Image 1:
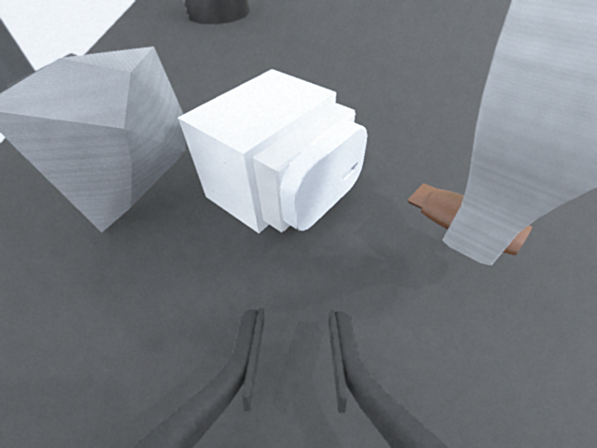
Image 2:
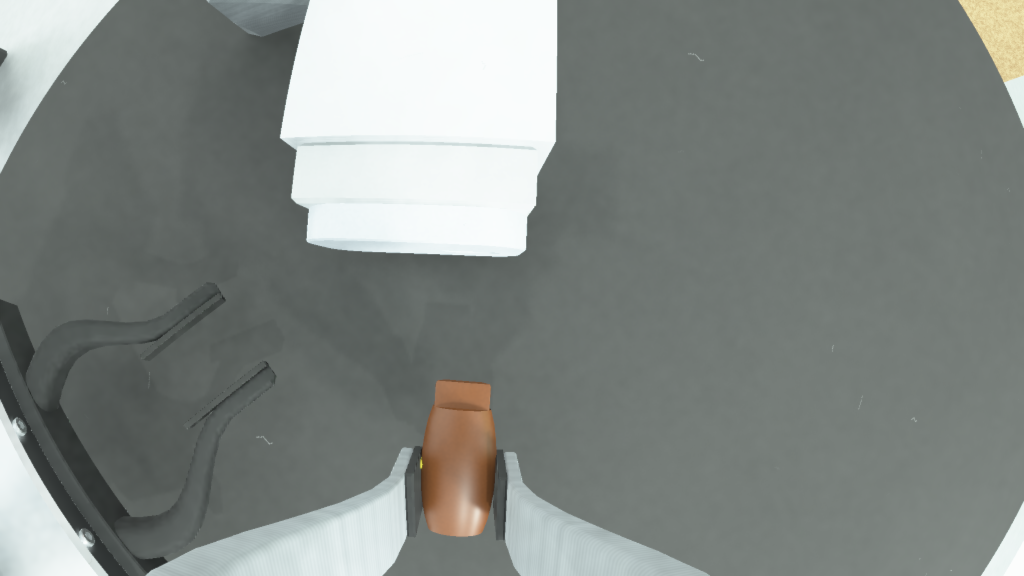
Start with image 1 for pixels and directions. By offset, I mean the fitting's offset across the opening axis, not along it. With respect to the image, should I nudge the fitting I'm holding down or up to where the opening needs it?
down

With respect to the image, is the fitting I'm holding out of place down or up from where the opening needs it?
up

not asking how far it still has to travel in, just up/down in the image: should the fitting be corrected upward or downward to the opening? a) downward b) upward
a

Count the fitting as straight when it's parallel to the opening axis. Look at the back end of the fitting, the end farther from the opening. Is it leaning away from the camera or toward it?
Toward it

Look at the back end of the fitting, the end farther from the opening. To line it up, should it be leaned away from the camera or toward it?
Away

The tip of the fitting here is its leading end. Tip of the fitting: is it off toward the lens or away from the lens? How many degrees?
Away from the lens, 4.6°

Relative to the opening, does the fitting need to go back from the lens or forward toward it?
Back from the lens, 3.8 mm.

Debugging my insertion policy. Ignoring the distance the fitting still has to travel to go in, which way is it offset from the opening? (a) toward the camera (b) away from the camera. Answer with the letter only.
a

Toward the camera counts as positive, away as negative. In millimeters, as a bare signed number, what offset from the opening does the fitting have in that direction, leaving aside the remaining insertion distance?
3.8

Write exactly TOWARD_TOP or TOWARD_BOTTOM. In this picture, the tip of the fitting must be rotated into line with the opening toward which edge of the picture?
TOWARD_TOP

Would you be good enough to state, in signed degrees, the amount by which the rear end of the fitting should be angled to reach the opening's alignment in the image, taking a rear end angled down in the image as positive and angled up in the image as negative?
+1.7°
